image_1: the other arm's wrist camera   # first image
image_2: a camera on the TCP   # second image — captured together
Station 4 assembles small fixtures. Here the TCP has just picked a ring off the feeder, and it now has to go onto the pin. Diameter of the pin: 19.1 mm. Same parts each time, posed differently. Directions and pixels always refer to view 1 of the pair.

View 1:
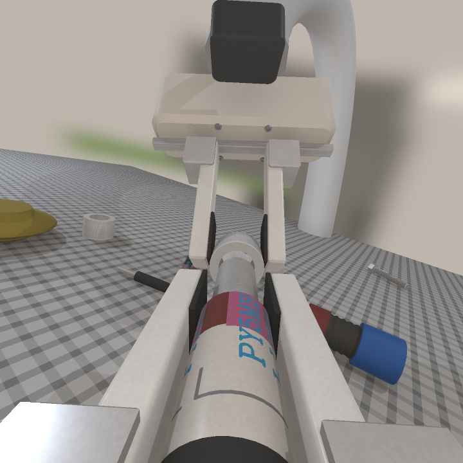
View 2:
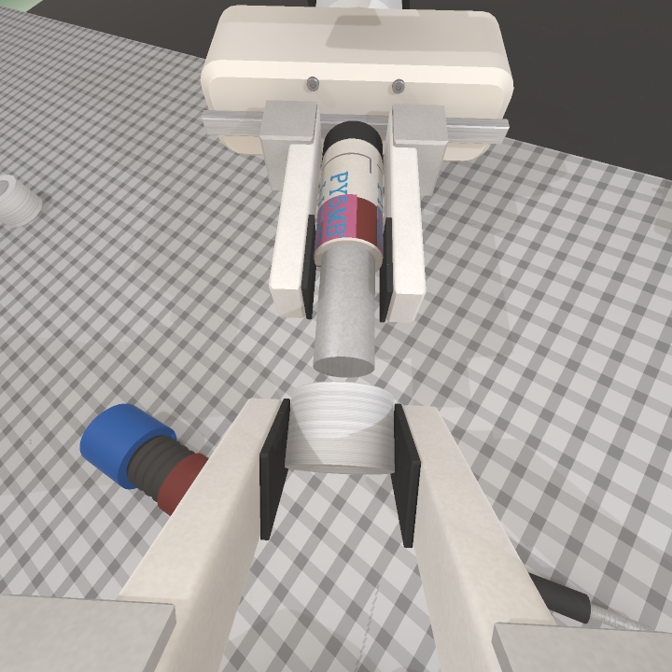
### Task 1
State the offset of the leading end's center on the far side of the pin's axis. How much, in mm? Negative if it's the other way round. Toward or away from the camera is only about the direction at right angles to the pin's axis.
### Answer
0.0

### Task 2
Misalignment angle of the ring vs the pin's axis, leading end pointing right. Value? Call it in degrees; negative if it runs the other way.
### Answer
0.0

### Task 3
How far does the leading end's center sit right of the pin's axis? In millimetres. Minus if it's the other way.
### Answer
0.0

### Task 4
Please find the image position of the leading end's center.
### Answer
(236, 267)

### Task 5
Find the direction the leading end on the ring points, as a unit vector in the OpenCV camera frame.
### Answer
[-0.03, 0.25, -0.97]

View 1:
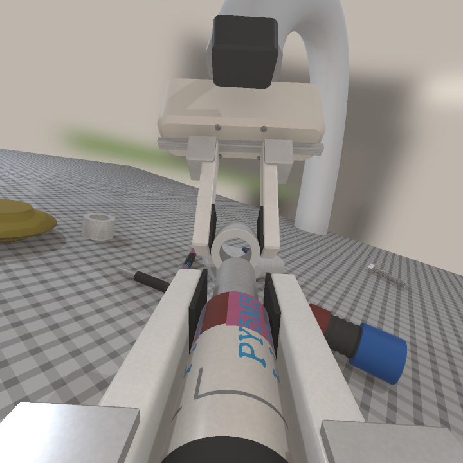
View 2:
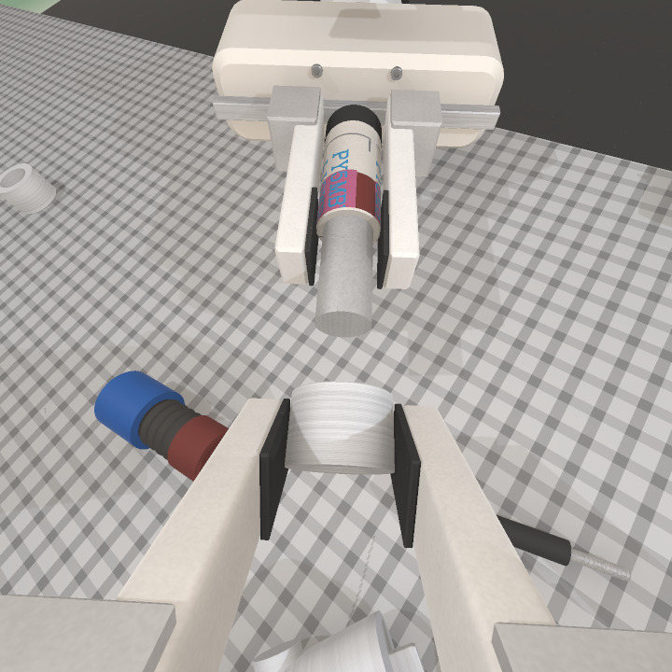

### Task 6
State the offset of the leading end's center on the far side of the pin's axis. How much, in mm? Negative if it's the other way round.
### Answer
-2.6

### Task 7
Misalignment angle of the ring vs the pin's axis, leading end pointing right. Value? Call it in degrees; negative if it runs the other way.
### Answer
+0.5

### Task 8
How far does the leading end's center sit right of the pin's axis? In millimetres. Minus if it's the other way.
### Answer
-1.1

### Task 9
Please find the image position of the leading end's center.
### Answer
(235, 253)

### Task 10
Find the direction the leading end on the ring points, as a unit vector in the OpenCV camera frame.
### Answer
[-0.02, 0.24, -0.97]
